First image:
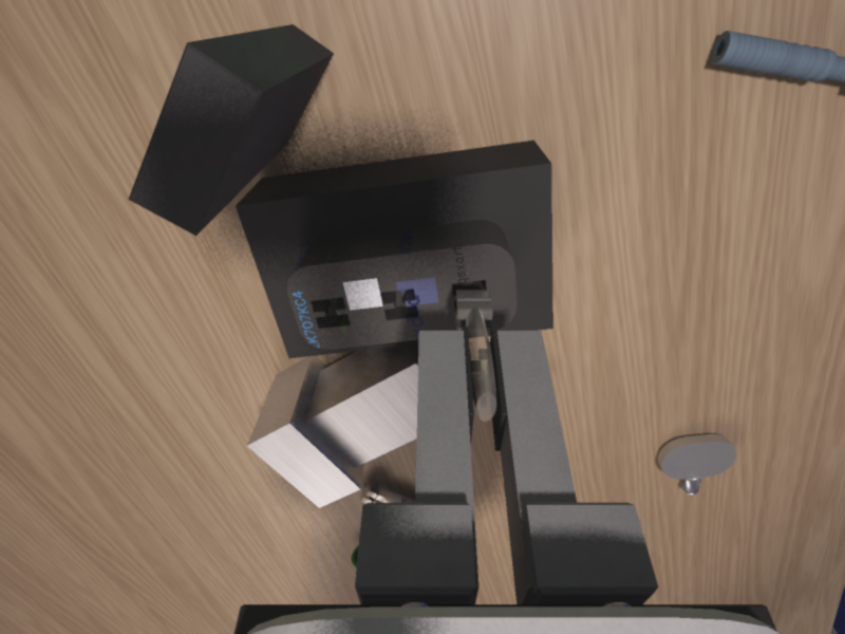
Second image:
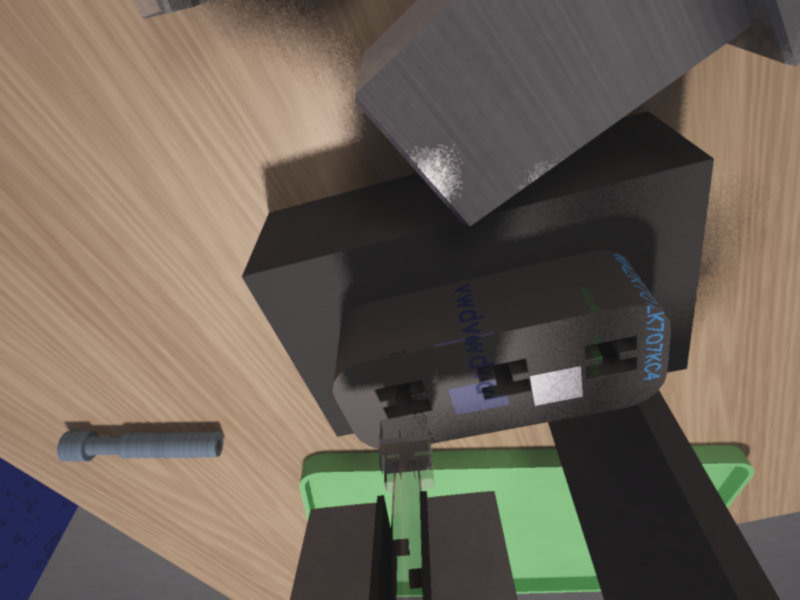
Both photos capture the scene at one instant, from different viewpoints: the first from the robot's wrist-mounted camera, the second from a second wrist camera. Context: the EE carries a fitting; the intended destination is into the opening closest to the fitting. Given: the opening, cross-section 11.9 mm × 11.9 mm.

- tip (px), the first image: (471, 303)
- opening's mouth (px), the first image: (470, 296)
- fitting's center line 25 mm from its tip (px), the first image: (478, 347)
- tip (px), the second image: (406, 431)
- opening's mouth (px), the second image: (404, 400)
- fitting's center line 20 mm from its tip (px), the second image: (408, 508)
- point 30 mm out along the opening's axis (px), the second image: (407, 515)
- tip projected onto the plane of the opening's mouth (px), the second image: (405, 405)
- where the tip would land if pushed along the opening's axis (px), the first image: (470, 291)
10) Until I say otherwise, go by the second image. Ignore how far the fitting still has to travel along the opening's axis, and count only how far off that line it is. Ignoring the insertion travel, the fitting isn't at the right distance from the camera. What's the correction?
Bring it closer to the camera.
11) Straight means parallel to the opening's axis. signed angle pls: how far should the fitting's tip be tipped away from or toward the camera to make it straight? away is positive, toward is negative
-2°
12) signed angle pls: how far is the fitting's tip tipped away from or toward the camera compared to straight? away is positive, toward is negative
+2°
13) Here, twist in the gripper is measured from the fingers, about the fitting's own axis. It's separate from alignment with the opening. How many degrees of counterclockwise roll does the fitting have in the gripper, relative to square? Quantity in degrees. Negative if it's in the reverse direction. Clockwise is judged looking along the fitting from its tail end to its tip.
0
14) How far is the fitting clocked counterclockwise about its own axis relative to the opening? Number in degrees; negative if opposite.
-8
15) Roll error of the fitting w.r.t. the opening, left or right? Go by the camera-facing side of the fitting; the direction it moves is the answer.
right
